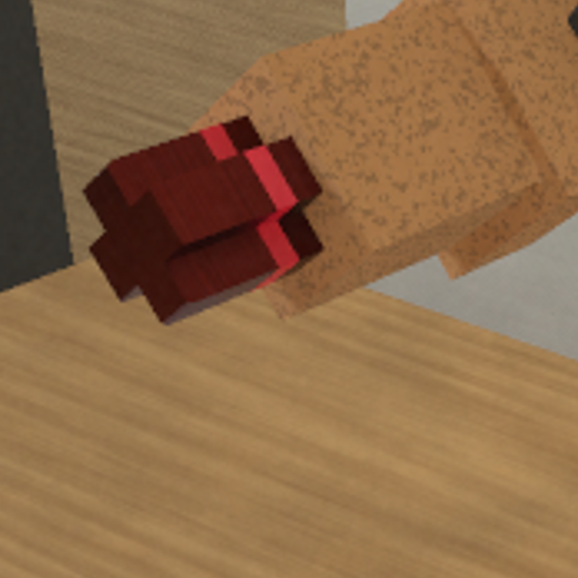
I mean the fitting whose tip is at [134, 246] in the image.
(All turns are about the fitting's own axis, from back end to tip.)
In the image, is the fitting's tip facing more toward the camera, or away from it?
Toward

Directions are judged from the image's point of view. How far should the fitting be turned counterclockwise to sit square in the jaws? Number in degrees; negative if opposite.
10

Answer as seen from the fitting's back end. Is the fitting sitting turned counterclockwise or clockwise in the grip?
Counterclockwise
